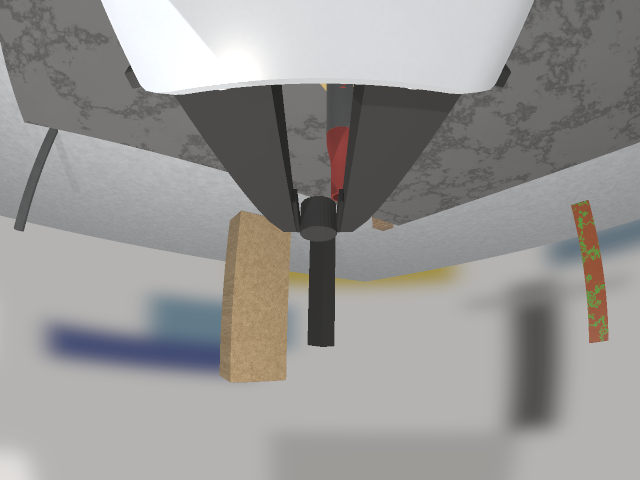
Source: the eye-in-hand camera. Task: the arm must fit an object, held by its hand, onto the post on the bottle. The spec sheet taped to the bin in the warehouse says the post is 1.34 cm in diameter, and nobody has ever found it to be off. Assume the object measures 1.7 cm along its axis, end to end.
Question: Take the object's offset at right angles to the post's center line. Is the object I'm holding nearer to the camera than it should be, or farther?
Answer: It's nearer than it should be.
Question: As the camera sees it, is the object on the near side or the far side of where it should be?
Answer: the near side
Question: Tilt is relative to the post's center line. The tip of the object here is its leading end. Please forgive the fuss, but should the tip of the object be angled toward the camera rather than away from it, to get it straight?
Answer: Yes
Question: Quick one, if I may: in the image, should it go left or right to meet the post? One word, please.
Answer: right
